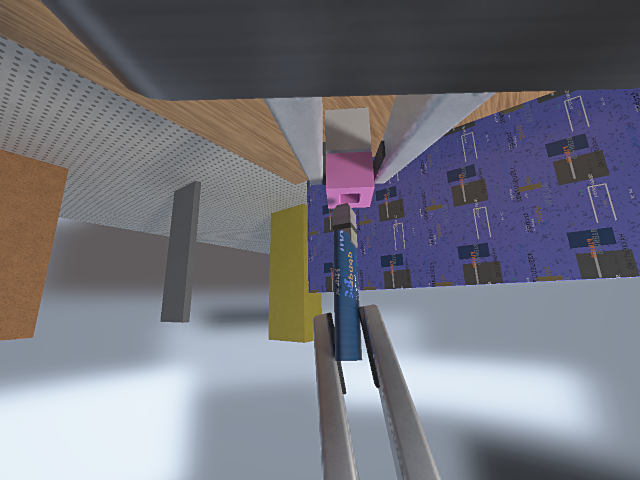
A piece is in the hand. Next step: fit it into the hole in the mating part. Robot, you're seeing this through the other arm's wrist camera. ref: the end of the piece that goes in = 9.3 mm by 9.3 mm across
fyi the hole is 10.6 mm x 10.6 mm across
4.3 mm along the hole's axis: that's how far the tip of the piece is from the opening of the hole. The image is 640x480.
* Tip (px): (344, 206)
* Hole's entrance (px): (349, 198)
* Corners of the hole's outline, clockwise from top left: (338, 194), (360, 193), (359, 202), (339, 203)
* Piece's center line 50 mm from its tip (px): (347, 308)
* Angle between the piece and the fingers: 12°
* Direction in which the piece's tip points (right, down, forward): [0.01, -0.92, 0.40]
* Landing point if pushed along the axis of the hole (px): (343, 198)
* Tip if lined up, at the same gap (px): (349, 206)
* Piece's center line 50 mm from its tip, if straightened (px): (347, 309)
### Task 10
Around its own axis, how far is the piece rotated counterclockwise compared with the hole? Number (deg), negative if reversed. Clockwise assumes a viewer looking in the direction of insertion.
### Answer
19
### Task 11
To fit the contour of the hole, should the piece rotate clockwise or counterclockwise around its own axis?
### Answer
Clockwise
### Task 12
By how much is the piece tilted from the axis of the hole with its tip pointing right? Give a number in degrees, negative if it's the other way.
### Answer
0
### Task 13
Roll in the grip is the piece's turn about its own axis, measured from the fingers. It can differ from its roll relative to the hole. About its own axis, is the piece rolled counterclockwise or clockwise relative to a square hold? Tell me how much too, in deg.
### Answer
Counterclockwise, 18°
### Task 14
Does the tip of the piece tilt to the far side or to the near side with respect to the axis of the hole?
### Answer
Far side
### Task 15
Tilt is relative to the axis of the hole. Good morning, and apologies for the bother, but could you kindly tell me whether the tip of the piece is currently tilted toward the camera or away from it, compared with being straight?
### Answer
Away
